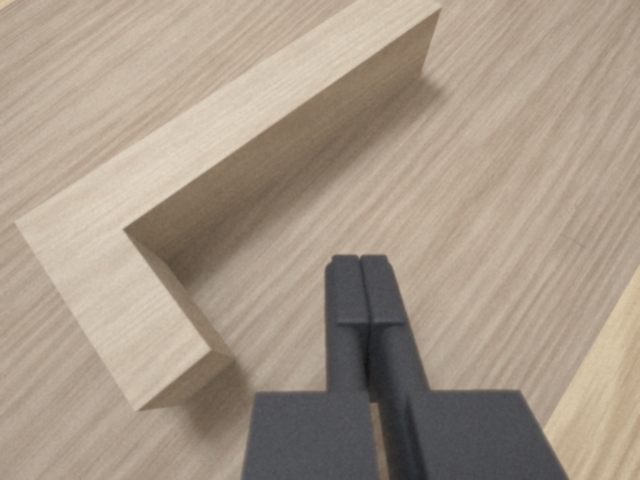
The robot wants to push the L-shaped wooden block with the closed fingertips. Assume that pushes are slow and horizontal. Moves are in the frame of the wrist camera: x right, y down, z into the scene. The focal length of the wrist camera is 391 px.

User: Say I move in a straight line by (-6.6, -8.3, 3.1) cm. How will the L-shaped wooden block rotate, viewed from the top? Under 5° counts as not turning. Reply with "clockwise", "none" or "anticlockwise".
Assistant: anticlockwise
